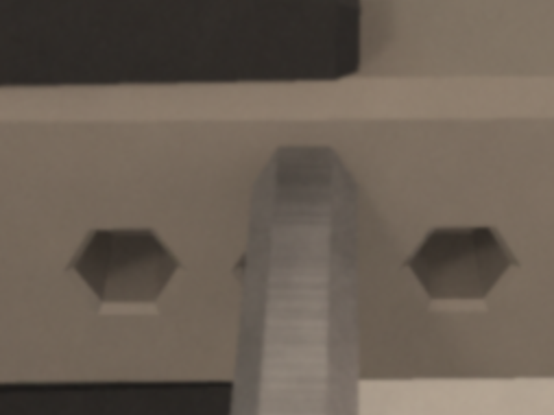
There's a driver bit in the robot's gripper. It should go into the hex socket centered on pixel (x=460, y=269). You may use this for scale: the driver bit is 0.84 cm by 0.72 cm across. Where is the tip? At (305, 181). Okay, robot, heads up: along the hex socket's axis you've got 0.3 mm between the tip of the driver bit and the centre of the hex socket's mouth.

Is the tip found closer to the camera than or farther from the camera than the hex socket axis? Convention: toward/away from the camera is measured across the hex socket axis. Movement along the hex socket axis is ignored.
closer

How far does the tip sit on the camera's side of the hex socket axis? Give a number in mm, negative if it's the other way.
10.5

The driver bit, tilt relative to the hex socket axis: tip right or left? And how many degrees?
2° right

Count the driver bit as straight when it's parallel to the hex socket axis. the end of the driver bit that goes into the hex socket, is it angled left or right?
right

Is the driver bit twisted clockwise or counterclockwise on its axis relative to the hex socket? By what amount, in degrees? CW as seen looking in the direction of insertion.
0°

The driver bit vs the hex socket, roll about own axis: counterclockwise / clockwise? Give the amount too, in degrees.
0°
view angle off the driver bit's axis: 35°
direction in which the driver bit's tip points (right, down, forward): [0.02, -0.53, 0.84]
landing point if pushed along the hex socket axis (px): (305, 178)
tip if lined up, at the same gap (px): (460, 271)
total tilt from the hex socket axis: 2°
